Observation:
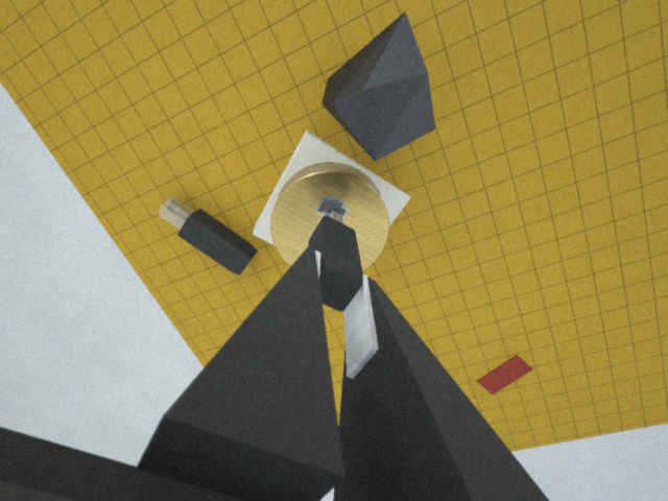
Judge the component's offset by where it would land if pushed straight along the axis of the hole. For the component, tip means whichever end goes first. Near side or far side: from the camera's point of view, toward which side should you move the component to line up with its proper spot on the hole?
Near side

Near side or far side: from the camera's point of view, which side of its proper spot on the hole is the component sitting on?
Far side
